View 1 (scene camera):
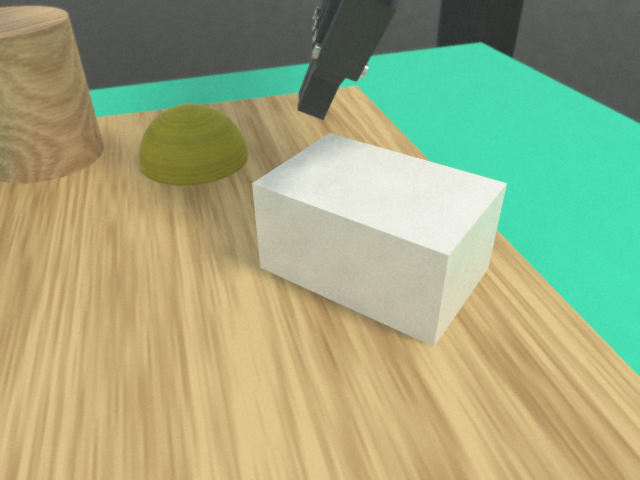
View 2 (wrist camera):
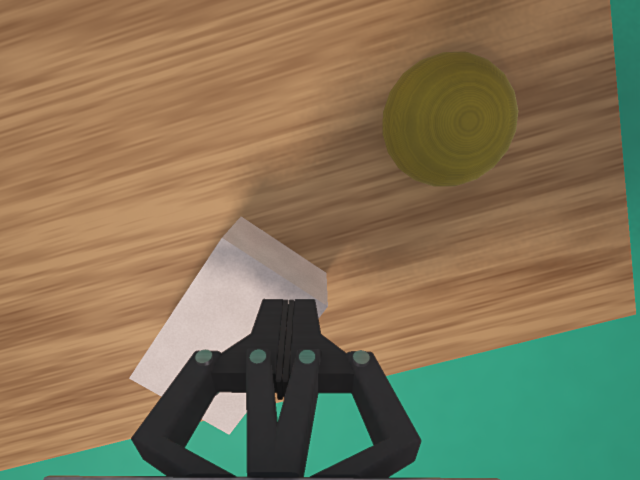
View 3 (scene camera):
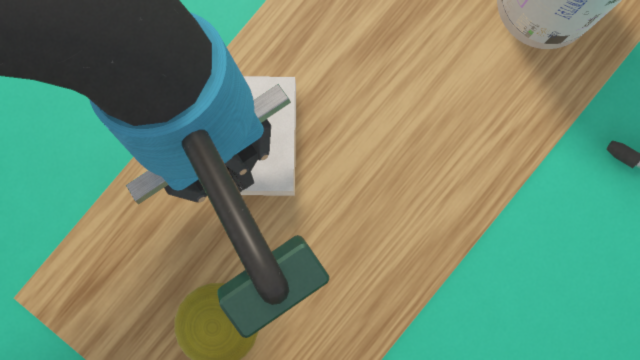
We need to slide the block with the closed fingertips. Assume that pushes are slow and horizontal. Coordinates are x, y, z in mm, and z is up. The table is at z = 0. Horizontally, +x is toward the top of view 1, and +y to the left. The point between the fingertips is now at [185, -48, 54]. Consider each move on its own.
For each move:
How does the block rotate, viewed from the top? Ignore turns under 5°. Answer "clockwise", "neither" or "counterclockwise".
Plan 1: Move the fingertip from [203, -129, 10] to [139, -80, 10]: clockwise
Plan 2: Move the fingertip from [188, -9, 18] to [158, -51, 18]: counterclockwise
